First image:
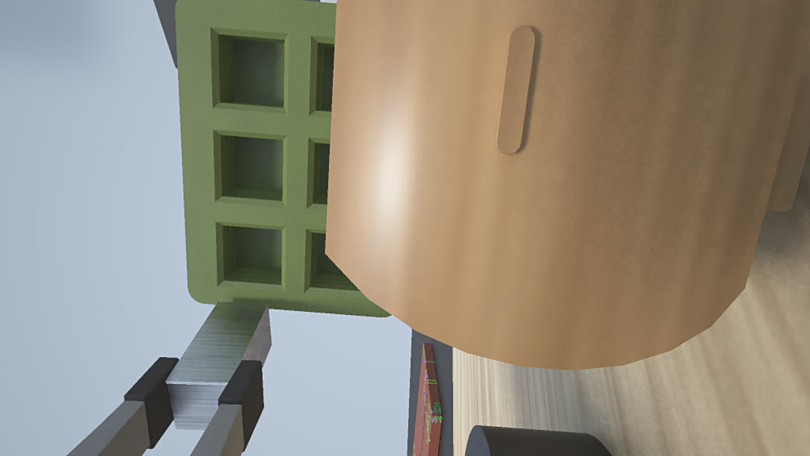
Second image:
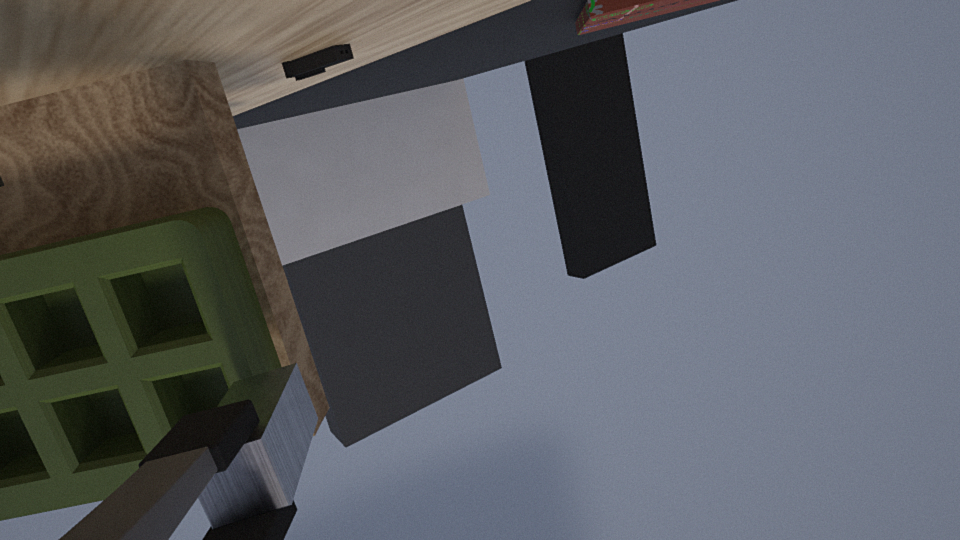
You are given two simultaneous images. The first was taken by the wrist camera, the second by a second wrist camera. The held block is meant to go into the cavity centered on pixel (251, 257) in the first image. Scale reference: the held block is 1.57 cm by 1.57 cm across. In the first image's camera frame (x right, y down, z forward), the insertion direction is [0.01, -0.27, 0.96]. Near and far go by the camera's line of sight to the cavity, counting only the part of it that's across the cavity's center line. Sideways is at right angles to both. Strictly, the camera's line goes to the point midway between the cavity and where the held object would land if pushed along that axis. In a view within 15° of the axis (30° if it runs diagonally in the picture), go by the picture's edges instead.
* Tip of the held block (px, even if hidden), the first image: (245, 322)
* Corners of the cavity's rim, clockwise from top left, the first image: (220, 226), (280, 231), (280, 286), (222, 282)
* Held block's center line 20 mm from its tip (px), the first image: (224, 364)
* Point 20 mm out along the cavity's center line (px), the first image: (227, 282)
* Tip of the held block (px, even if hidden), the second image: (276, 399)
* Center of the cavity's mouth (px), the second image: (195, 409)
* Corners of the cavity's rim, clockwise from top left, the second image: (148, 384), (217, 369), (242, 433), (174, 447)
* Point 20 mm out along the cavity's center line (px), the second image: (153, 454)
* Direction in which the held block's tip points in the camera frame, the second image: [-0.12, -0.23, 0.97]
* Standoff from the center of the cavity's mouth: 1.7 mm
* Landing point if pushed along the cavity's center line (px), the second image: (279, 396)
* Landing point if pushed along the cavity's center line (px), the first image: (247, 320)

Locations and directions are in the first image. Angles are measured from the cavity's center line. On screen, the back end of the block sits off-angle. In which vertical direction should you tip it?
Up

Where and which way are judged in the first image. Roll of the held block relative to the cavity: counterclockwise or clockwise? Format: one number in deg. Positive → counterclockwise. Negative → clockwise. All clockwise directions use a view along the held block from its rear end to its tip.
3

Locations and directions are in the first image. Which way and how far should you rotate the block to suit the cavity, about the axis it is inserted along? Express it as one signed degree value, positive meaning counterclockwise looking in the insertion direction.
-3°

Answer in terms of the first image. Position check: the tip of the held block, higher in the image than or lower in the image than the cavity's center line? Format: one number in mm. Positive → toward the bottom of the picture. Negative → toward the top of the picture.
21.5

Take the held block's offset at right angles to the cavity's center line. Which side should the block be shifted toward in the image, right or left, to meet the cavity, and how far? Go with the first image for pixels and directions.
Right, 3.0 mm

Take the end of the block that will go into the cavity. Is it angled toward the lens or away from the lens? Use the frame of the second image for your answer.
Away from the lens

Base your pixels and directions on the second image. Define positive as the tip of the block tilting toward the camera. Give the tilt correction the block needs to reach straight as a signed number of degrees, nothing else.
7
